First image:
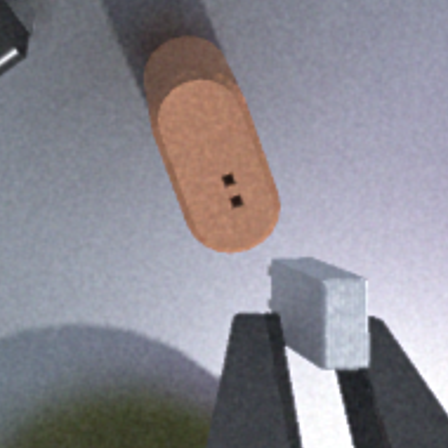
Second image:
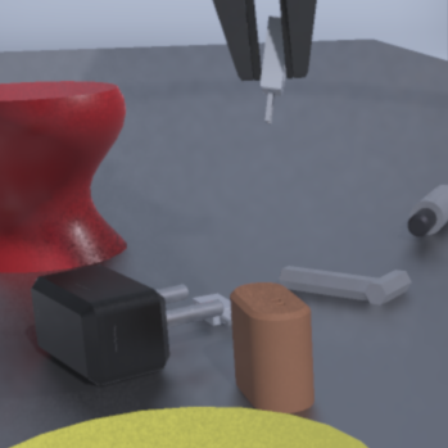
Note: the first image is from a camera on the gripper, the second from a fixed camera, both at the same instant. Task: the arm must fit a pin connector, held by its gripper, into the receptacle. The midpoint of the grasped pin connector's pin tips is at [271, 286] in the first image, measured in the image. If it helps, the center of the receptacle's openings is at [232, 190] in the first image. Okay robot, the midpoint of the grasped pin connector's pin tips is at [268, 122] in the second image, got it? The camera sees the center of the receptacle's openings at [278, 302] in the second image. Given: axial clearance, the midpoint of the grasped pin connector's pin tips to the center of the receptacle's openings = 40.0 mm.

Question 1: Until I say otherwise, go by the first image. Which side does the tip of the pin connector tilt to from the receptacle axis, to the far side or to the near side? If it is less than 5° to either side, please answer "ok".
far side
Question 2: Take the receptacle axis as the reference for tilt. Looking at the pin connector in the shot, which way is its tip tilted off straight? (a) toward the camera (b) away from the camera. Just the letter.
b
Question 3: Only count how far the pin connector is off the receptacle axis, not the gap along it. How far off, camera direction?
3.7 mm too close to the camera.
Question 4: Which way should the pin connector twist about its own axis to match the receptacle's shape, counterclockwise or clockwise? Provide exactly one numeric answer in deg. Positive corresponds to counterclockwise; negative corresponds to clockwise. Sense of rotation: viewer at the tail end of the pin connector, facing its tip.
21
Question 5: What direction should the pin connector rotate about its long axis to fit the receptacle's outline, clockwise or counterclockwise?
counterclockwise
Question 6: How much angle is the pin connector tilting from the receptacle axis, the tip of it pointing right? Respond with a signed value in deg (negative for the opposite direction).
-14
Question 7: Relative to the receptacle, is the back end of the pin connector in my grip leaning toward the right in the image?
Yes
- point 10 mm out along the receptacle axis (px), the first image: [241, 216]
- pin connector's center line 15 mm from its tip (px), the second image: [276, 53]
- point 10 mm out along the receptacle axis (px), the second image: [276, 259]
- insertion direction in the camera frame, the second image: [0.02, 0.95, 0.33]
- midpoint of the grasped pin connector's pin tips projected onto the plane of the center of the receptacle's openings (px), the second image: [277, 297]
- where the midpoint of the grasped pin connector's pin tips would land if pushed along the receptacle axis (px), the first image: [229, 166]
